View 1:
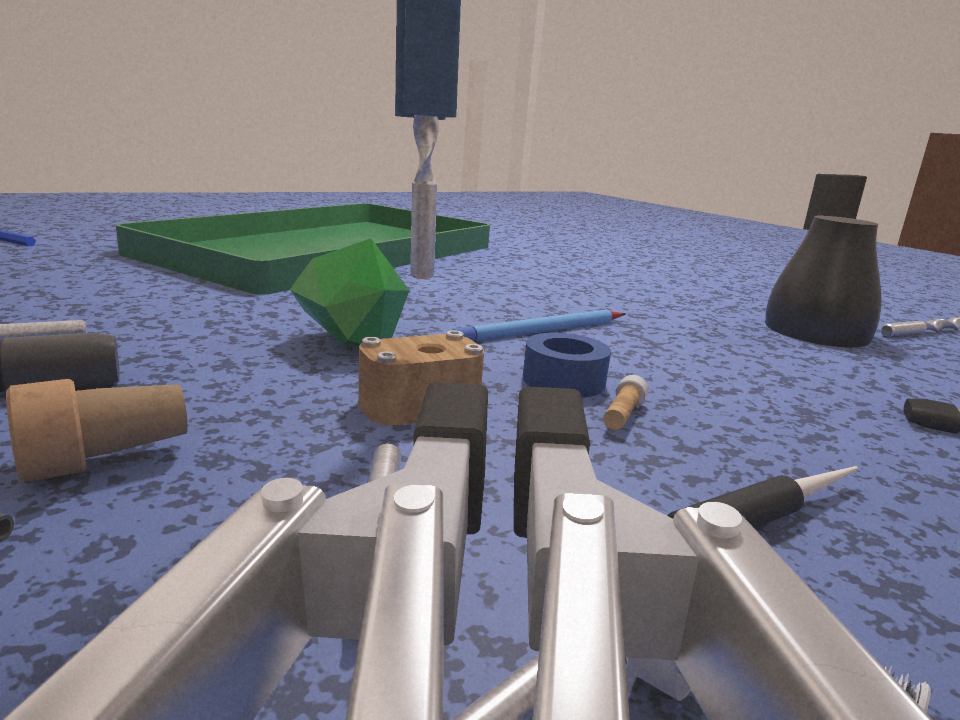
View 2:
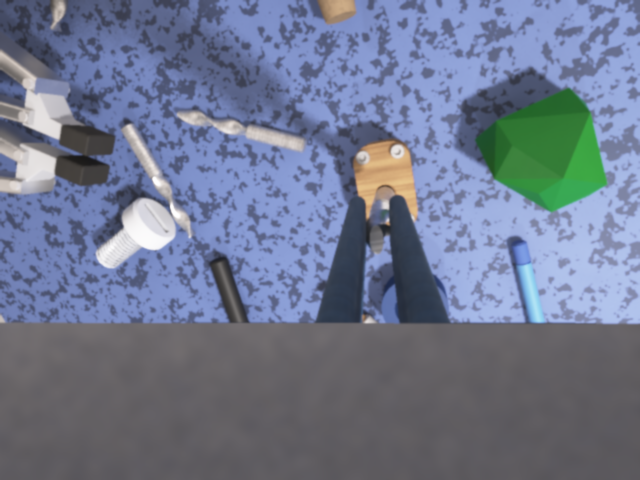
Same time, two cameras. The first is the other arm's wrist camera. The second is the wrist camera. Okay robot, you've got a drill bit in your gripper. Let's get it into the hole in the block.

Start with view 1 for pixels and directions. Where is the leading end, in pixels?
(422, 276)

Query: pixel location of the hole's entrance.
(430, 348)

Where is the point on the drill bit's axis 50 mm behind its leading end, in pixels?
(425, 130)

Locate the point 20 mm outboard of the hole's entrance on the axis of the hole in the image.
(433, 296)

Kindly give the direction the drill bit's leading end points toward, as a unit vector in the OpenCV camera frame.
[-0.05, 0.94, 0.33]

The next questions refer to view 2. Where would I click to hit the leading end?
(385, 195)

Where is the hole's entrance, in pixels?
(384, 194)

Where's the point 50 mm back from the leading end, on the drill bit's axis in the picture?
(380, 220)

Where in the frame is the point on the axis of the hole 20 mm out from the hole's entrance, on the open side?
(382, 202)

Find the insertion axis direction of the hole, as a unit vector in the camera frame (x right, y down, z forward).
[0.19, -0.28, 0.94]

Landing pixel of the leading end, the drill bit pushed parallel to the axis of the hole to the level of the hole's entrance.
(387, 186)

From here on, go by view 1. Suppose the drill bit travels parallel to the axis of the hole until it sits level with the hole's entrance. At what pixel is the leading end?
(418, 347)

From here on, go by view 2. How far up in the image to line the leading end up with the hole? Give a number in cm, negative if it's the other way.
-0.4

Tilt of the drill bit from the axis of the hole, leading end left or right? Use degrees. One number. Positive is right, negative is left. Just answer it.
-1

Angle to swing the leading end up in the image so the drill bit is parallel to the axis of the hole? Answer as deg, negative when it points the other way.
1
